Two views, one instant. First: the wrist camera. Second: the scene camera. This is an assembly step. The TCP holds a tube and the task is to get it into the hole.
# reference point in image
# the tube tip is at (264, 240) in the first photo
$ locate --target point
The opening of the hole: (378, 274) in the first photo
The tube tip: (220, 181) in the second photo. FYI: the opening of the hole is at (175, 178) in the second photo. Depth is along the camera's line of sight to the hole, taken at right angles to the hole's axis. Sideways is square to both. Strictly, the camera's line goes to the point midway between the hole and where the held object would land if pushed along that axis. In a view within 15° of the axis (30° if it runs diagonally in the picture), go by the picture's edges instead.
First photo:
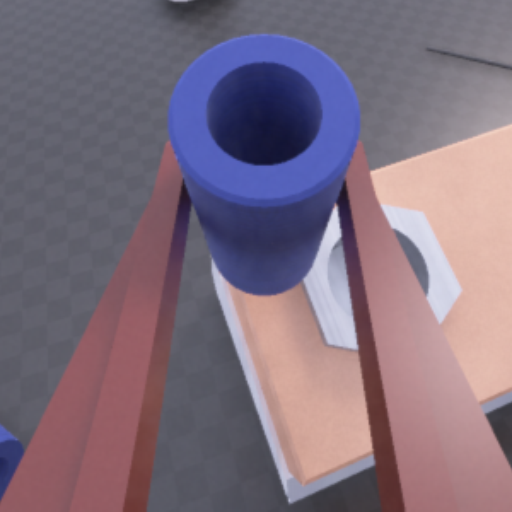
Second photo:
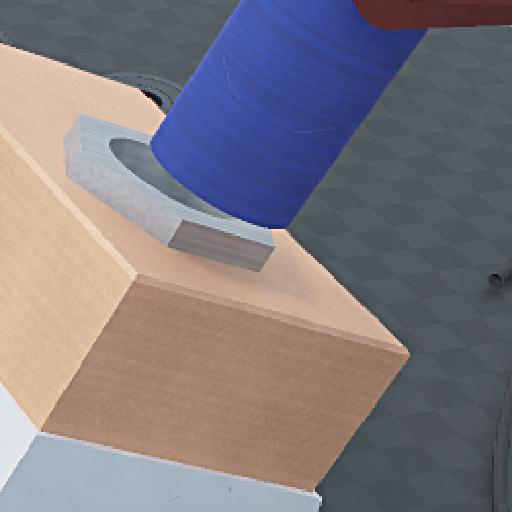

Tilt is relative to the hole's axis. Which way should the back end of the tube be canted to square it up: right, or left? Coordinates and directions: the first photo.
It should be canted right.
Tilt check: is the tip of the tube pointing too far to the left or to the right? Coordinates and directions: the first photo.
right
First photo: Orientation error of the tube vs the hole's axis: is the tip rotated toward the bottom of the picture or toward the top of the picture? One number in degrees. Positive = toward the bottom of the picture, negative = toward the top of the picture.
0
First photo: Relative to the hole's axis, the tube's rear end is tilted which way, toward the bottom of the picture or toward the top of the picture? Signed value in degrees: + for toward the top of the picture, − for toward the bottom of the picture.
0
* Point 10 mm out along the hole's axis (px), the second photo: (204, 132)
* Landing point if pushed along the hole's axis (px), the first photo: (261, 250)
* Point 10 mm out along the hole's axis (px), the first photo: (387, 266)
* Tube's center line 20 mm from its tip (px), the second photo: (287, 82)
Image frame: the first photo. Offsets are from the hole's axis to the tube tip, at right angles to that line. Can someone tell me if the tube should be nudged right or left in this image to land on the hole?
It should be nudged right.
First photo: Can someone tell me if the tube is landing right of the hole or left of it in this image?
It's landing left of it.
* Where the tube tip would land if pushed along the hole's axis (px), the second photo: (185, 236)
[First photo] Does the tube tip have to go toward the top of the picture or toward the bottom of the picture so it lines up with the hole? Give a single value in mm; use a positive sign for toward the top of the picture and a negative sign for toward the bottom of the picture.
-6
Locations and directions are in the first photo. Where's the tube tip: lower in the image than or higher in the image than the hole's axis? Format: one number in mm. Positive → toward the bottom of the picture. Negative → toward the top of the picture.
-6
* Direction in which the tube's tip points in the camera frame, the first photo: [0.00, 0.46, 0.89]
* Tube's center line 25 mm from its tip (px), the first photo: (264, 211)
